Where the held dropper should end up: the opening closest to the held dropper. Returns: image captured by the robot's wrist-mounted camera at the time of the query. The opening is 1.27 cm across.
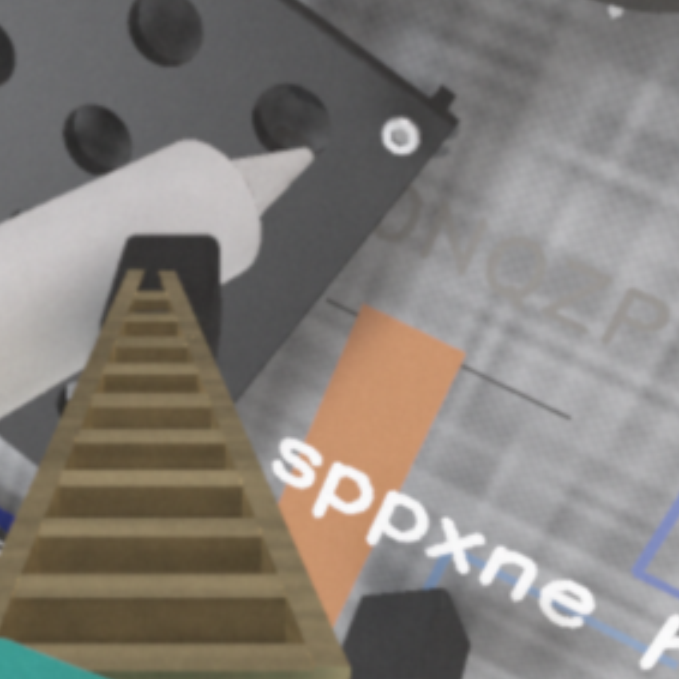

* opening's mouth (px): (291, 123)
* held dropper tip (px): (306, 155)
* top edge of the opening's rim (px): (291, 83)
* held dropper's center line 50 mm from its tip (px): (19, 307)
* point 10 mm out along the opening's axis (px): (267, 147)
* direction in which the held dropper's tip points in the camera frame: [0.65, -0.31, 0.70]
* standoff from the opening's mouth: 11.0 mm
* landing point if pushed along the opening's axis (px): (330, 128)
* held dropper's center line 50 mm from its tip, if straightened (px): (151, 334)

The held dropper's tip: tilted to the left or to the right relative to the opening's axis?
right

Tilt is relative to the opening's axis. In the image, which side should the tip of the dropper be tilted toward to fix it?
Left
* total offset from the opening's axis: 6.2 mm
